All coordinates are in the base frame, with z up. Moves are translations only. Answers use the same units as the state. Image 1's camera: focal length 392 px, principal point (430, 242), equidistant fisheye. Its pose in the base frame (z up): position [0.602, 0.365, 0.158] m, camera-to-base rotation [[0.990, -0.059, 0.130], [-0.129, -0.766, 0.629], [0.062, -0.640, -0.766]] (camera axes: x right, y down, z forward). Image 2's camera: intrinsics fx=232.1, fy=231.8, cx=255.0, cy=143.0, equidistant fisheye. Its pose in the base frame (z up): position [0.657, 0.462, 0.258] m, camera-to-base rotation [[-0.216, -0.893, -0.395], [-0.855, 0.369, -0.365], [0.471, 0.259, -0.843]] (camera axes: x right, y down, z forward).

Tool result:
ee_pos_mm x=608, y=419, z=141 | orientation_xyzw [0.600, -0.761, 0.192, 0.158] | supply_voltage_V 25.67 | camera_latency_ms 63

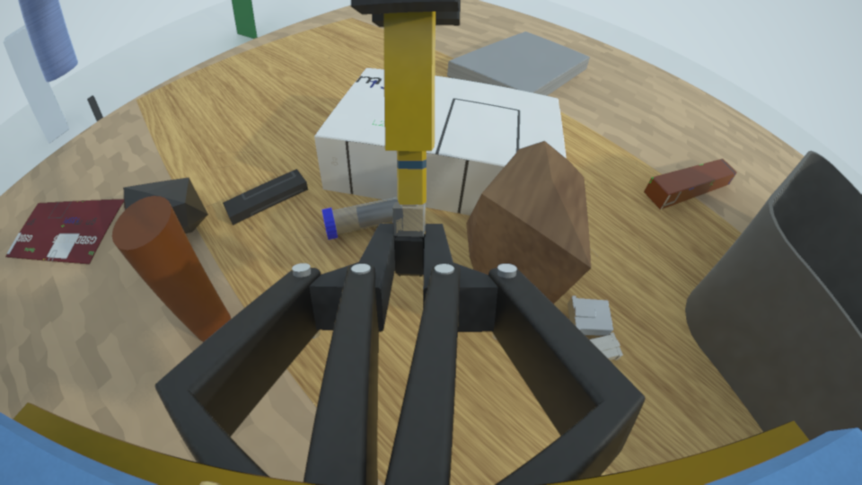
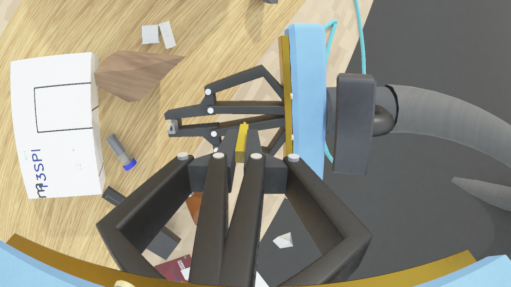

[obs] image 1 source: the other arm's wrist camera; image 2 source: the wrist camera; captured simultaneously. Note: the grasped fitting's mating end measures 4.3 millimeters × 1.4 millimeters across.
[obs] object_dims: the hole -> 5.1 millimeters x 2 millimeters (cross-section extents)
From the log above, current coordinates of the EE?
x=608, y=419, z=141
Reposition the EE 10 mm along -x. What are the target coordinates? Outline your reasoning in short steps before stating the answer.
Now at x=608, y=419, z=141
Move by x=-10, y=0, z=0
x: 608 - 10 = 598
y: 419 + 0 = 419
z: 141 + 0 = 141
=> x=598, y=419, z=141
